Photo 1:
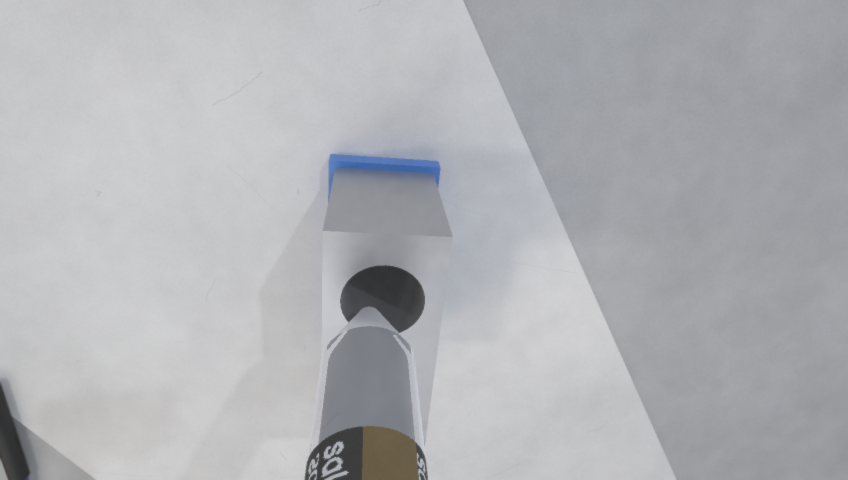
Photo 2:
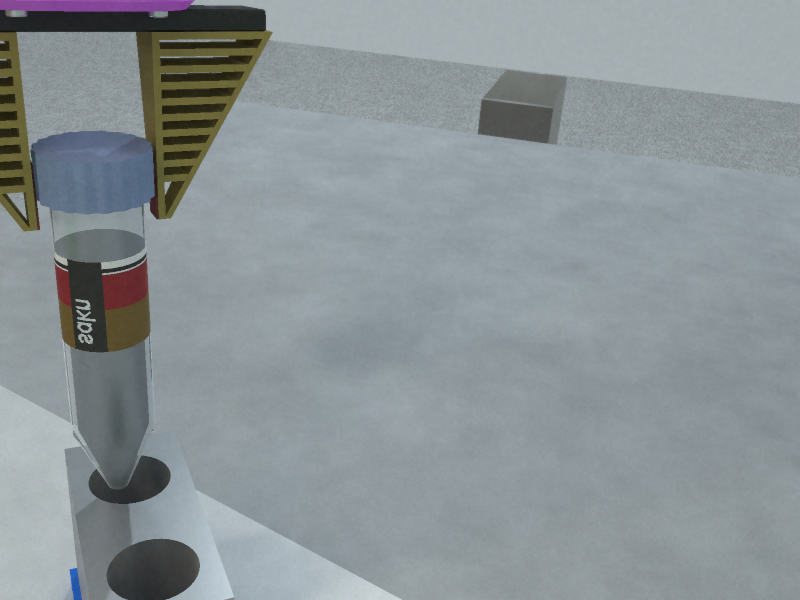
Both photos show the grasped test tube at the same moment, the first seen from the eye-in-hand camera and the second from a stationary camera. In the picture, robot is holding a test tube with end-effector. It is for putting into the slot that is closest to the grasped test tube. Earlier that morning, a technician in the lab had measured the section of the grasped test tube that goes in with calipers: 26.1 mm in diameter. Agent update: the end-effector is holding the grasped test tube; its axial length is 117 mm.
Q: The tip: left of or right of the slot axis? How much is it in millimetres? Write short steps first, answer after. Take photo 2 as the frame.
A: Tip at (118, 483), slot at (130, 478)
Gap along the axis ≈ 1.8 mm
Pushed straight in, it lands at (118, 487)
Its miss has a component of 11.8 px left
Scale that way ≈ 3.08 px/mm
Offset = 11.8 / 3.08 = 3.8 mm
Answer: 3.8 mm left
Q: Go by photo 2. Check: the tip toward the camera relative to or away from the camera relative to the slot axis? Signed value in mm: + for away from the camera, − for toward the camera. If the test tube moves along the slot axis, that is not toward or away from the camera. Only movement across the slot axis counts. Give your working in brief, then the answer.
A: Photo 2: tip at (118, 483), slot at (130, 478)
Photo 1: tip at (369, 315), slot at (382, 302)
Let g be the gap along the axis, d the offset away from photo 2's camera, and s the offset to the right in photo 2
s ≈ -3.8 mm
In photo 2 it looks -1.1 mm out along the axis: 0.8 g + 0.6 d = -1.1
In photo 1 it looks 4.0 mm out along the axis: 0.56 g - 0.82 d + 0.15 s = 4.0
Solving: g = 1.9 mm, d = -4.3 mm
Answer: -4.3
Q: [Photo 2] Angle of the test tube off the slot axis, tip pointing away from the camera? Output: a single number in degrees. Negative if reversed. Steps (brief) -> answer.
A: Tip at (118, 483)
50 mm back along its center line: (108, 353)
If it were straight, that would be at (108, 353)
The difference has a component of 0.0 px away from the camera
At about 1.54 px/mm, that's 0.0 / 1.54 = 0.0 mm
Its rear end leans asin(0.0 / 50) = 0° that way
Answer: 0
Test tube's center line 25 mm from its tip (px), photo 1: (368, 368)
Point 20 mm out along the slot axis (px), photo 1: (384, 341)
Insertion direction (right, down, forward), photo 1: [-0.09, -0.45, 0.89]
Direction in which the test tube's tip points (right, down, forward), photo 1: [-0.09, -0.45, 0.89]
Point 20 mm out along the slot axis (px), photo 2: (126, 429)
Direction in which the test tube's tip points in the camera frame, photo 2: [-0.07, 0.90, 0.43]
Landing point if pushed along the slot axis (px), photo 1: (369, 311)
